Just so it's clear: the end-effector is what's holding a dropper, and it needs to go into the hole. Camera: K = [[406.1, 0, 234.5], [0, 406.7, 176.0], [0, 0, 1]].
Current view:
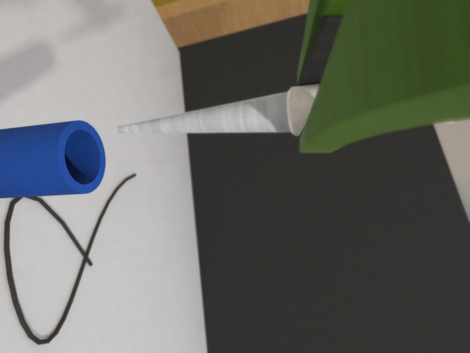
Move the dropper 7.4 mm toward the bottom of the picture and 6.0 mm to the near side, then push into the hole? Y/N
Yes. It's already straight, so go ahead.
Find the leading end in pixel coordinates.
(118, 129)
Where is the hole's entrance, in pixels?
(83, 157)
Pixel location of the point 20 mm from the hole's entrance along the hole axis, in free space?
(140, 152)
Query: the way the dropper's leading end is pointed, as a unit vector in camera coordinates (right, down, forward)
[-0.95, 0.06, 0.29]
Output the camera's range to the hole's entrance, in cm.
13.5 cm
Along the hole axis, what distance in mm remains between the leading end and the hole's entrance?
9.7 mm
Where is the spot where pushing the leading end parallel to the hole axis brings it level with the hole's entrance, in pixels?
(92, 132)
